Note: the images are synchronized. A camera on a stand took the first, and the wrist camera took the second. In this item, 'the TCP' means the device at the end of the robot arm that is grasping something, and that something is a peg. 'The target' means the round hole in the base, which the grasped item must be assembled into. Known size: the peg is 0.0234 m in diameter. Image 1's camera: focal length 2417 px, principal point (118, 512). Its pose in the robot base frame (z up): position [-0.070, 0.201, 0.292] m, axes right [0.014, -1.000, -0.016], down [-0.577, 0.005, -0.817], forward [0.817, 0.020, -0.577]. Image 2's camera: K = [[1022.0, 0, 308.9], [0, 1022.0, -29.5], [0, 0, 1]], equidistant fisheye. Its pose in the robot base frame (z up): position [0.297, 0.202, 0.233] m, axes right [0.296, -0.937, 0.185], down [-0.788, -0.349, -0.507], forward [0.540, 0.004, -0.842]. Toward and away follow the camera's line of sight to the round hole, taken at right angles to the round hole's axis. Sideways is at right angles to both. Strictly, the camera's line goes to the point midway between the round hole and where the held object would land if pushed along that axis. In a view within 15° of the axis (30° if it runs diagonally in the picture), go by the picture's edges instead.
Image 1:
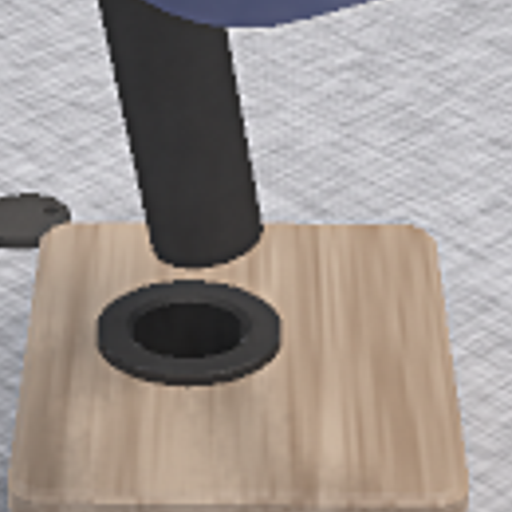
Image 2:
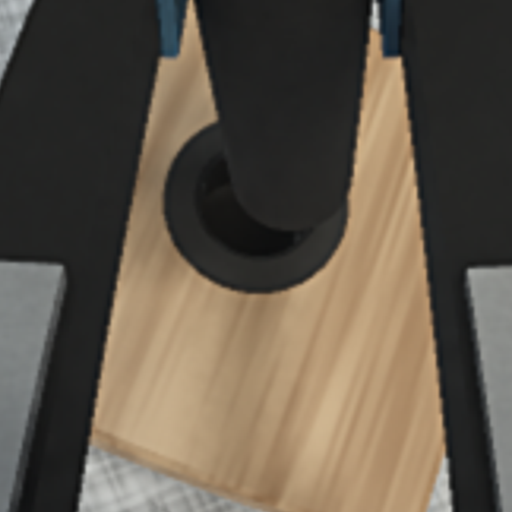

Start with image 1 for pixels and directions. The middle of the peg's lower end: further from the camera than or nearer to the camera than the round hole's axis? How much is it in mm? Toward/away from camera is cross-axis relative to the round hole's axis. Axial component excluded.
0 mm
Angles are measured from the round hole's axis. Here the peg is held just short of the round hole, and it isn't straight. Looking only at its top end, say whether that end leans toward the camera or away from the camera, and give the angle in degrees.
Toward the camera, 4°
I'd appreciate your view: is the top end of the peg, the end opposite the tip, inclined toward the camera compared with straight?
Yes
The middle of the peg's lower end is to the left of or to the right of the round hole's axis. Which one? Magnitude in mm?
Right, 4 mm
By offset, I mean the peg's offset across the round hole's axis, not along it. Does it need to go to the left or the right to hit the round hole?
left
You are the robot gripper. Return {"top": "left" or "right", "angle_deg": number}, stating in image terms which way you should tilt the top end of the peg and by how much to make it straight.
{"top": "right", "angle_deg": 10}
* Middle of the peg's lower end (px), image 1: (207, 236)
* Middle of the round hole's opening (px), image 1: (188, 325)
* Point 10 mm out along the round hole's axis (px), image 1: (188, 284)
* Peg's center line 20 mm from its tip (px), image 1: (190, 153)
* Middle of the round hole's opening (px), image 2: (257, 199)
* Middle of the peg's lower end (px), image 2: (291, 172)
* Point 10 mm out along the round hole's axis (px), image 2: (264, 184)
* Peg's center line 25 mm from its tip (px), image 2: (289, 123)
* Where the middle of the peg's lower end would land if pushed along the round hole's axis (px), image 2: (274, 205)
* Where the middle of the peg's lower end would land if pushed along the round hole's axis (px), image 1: (206, 325)
